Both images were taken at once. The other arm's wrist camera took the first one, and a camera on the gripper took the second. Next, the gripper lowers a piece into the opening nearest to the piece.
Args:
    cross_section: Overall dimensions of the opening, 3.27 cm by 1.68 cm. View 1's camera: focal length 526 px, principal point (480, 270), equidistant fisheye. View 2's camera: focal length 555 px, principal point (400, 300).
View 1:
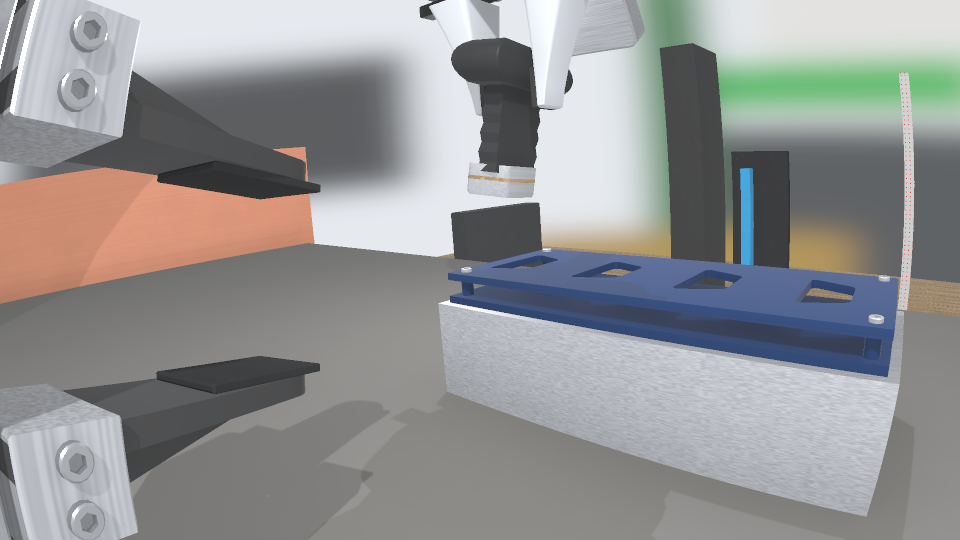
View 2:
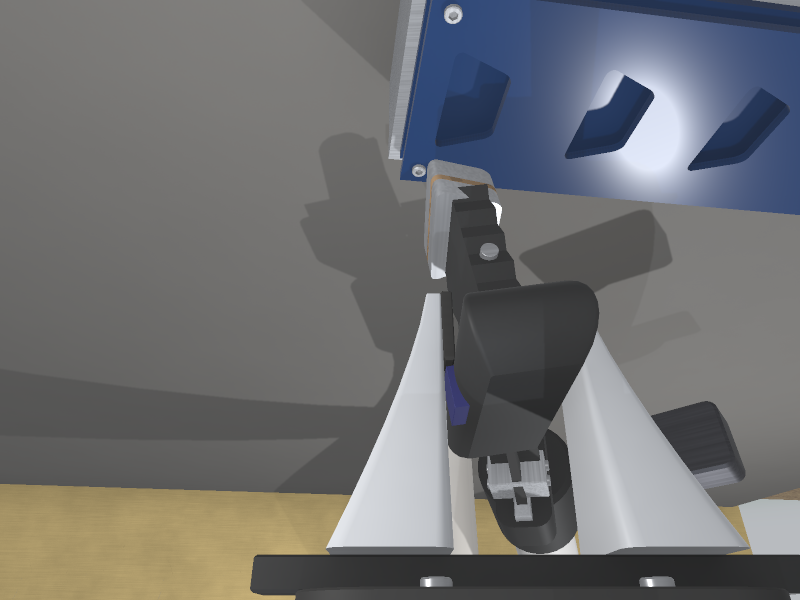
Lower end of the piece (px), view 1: (504, 195)
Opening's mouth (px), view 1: (529, 262)
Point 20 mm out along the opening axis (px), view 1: (527, 216)
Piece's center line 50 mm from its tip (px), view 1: (515, 77)
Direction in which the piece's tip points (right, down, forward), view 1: [-0.09, 0.97, 0.22]
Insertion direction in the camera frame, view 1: [0.07, 0.98, 0.19]
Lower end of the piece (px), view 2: (455, 202)
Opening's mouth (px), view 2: (473, 106)
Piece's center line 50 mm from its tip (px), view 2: (502, 366)
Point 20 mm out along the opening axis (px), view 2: (478, 157)
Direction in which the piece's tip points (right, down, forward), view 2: [-0.15, -0.81, 0.57]
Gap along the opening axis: 29.6 mm
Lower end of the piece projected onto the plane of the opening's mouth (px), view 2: (449, 124)
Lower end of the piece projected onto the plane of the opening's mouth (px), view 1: (509, 264)

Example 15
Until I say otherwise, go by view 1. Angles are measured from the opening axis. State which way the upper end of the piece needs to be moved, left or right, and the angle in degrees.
Left, 9 degrees

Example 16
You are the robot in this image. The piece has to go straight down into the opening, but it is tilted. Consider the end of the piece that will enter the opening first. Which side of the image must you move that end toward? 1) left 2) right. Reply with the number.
2

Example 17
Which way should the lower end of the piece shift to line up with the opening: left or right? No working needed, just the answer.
Right

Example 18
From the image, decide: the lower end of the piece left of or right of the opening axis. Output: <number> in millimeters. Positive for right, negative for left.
-8.8

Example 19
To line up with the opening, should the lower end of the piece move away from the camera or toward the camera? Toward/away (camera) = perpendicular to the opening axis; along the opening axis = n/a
Away

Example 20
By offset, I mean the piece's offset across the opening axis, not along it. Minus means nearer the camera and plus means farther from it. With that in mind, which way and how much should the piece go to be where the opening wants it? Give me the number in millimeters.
+2.1 mm

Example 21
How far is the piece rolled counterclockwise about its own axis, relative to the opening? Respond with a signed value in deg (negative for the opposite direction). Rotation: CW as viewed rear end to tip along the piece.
7

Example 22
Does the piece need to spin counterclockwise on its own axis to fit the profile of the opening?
No

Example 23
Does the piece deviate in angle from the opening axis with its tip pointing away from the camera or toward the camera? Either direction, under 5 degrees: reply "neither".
neither

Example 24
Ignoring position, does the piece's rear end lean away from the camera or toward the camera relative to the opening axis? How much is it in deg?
Toward, 1 degree
